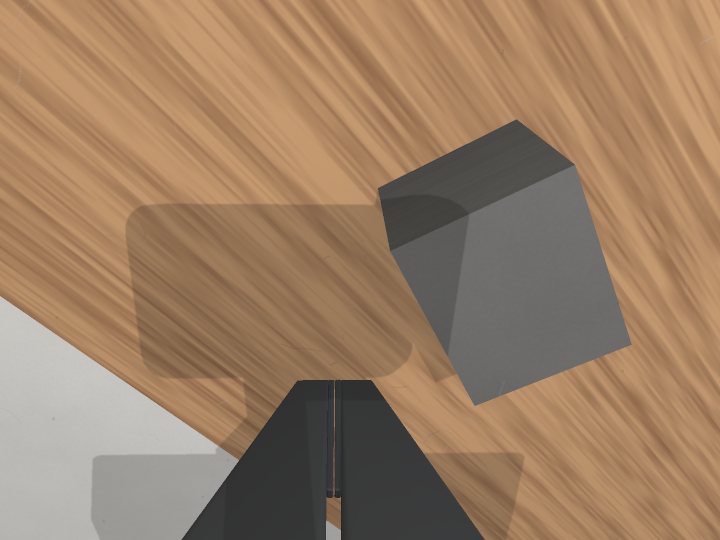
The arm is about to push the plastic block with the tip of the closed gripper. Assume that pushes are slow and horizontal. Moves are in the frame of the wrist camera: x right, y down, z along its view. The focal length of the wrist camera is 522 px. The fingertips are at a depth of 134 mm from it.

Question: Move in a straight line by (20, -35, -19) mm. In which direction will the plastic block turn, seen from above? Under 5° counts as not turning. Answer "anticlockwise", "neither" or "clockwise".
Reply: clockwise

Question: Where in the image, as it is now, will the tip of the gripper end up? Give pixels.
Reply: (421, 242)

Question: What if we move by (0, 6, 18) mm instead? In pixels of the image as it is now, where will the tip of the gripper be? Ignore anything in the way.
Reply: (337, 390)

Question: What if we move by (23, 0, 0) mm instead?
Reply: (423, 383)
